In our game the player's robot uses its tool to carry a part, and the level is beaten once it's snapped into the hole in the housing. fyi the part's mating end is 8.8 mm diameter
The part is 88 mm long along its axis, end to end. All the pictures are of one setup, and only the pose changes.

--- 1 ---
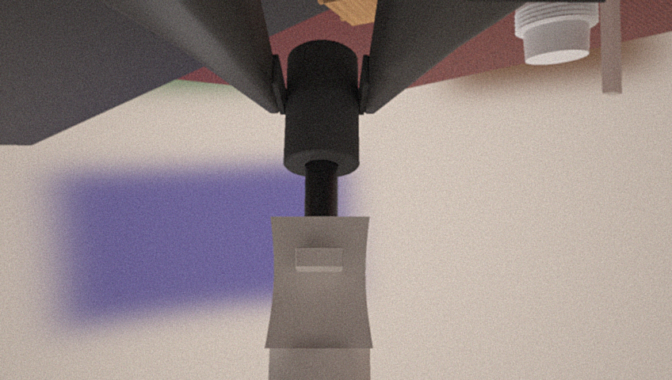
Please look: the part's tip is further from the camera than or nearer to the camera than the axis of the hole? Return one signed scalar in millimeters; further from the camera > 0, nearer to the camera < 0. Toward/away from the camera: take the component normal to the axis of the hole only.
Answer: 0

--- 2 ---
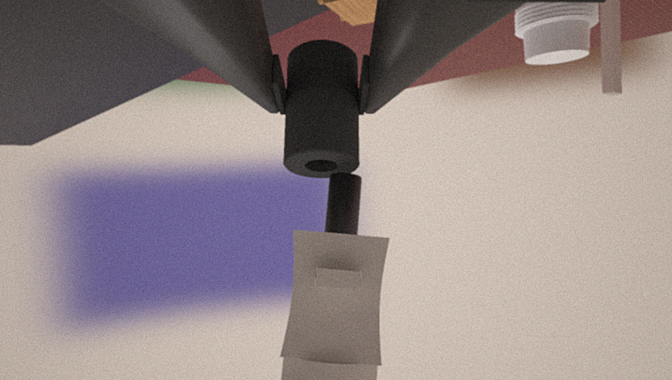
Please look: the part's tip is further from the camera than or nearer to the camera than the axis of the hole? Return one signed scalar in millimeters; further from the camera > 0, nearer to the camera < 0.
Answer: 1
